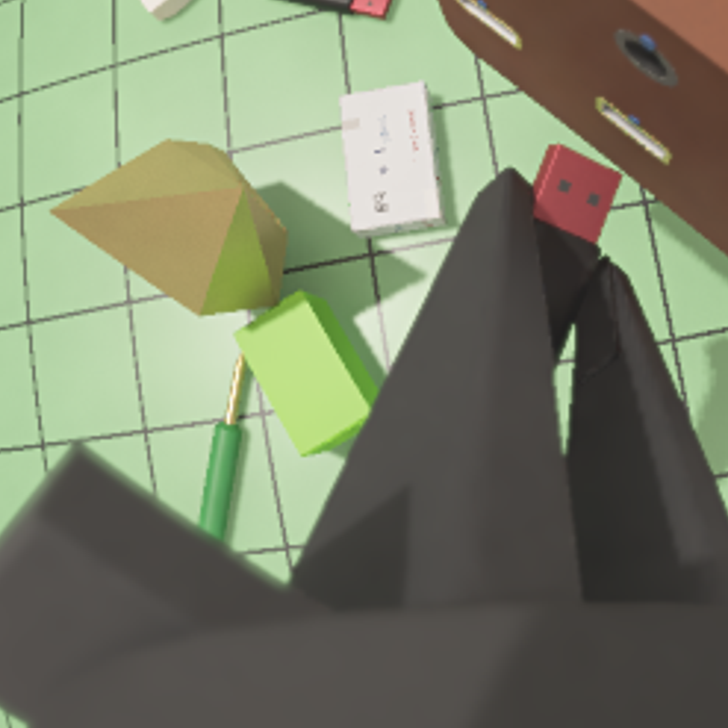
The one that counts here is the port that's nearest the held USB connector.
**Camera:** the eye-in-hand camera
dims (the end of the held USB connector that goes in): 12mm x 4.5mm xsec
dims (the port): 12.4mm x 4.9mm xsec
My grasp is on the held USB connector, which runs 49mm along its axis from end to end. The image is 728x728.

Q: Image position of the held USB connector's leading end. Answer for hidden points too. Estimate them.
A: [586, 159]

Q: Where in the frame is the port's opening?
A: [633, 130]

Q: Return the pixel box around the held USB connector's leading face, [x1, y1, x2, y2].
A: [547, 142, 624, 174]

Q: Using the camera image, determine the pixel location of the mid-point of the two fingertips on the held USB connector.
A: [554, 234]

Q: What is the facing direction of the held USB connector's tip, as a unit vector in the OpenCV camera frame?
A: [0.36, -0.93, 0.09]

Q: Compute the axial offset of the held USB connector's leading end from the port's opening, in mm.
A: 7.9 mm

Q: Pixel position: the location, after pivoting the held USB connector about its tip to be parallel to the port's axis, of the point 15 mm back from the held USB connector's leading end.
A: [523, 232]

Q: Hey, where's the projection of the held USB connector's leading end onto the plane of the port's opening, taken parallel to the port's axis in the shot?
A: [618, 121]

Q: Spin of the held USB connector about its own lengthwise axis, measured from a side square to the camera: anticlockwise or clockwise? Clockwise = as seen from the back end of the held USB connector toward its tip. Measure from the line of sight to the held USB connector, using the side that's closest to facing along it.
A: clockwise

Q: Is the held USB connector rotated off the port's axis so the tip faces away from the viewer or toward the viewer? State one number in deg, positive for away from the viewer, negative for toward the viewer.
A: -0.3

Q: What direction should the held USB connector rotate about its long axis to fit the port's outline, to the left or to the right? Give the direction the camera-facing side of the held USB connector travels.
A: left

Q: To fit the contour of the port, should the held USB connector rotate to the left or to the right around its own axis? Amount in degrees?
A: left, 28.5°

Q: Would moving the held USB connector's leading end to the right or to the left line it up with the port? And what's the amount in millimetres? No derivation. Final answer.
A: right, 2.6 mm

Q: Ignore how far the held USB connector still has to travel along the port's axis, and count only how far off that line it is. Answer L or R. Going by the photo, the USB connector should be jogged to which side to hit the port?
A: R

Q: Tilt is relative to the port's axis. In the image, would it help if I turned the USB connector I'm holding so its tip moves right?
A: Yes

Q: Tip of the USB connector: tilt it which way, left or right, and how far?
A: 19.0° to the right
